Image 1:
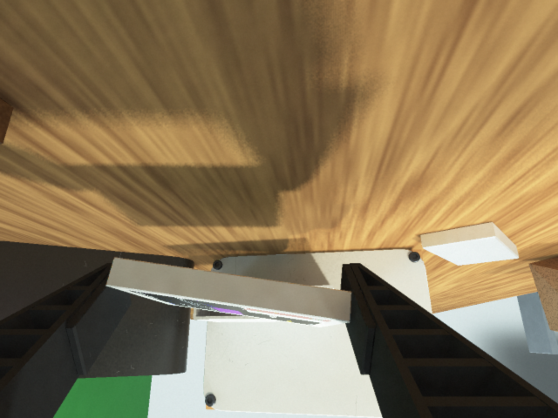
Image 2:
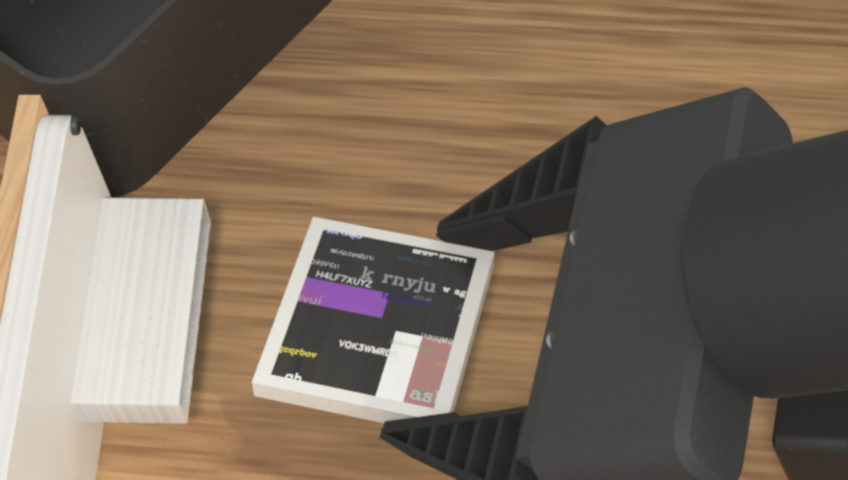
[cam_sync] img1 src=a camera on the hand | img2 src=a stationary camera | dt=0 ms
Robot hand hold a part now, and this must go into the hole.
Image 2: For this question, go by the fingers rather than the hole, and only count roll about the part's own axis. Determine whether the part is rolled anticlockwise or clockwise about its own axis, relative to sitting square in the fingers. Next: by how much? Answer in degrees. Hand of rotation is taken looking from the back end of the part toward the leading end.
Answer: 8° clockwise

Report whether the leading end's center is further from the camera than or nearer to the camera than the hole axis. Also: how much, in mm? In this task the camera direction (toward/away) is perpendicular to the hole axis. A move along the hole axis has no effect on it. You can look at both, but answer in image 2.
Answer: 3.5 mm nearer

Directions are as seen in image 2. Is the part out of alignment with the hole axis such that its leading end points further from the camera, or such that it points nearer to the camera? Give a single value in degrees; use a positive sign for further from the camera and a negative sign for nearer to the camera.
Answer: +6

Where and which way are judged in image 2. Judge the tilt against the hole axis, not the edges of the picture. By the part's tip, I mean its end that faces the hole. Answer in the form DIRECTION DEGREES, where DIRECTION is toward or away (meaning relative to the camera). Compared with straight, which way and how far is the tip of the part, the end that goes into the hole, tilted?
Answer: away 6

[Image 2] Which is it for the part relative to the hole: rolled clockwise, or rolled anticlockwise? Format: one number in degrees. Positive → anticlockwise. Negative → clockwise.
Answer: -8

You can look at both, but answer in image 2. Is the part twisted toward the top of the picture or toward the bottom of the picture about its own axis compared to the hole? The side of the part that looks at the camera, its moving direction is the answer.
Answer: Up
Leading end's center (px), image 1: (245, 306)
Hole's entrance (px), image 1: (261, 302)
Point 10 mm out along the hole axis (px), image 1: (256, 300)
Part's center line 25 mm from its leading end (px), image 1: (240, 301)
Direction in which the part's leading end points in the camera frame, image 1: [0.00, 0.33, 0.94]
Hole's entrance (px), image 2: (195, 308)
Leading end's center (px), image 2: (284, 303)
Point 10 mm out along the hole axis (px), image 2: (225, 309)
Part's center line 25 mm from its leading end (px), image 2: (358, 318)
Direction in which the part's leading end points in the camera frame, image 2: [-0.97, -0.19, 0.15]
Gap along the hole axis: 29.7 mm
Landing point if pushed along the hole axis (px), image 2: (193, 302)
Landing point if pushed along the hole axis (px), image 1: (260, 310)

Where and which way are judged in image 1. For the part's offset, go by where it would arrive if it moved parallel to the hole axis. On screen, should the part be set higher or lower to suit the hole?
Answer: higher
